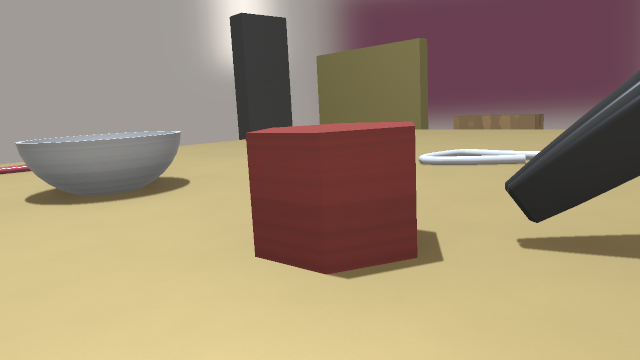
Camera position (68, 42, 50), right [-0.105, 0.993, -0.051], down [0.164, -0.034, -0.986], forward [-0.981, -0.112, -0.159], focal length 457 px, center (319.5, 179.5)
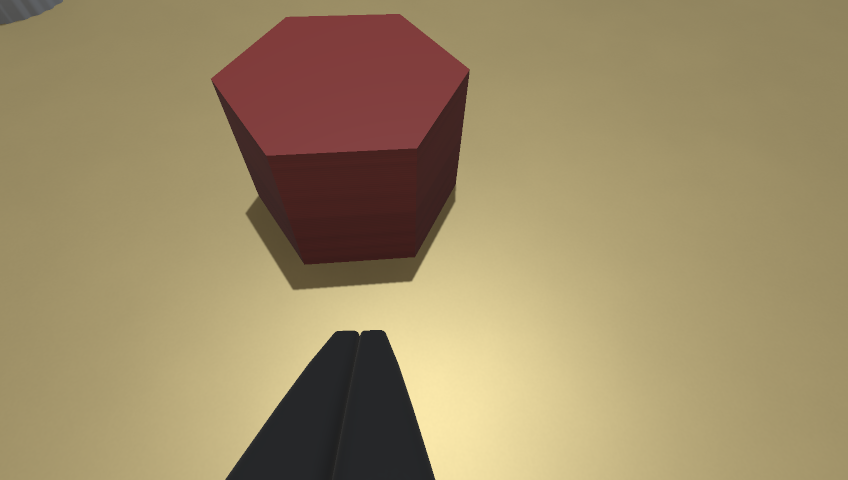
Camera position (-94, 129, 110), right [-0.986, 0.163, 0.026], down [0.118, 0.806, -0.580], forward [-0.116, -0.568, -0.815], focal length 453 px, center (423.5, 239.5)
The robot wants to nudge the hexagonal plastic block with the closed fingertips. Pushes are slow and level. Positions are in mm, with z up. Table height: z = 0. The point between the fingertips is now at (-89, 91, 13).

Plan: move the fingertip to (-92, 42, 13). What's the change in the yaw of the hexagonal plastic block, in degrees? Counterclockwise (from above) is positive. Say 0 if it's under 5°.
0
